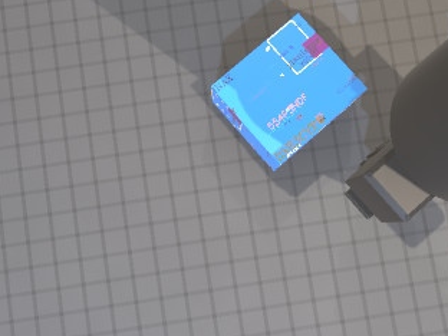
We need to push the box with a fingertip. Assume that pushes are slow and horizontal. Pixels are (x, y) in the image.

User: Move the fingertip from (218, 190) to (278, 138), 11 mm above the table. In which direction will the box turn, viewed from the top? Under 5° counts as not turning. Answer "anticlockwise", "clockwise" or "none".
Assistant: anticlockwise
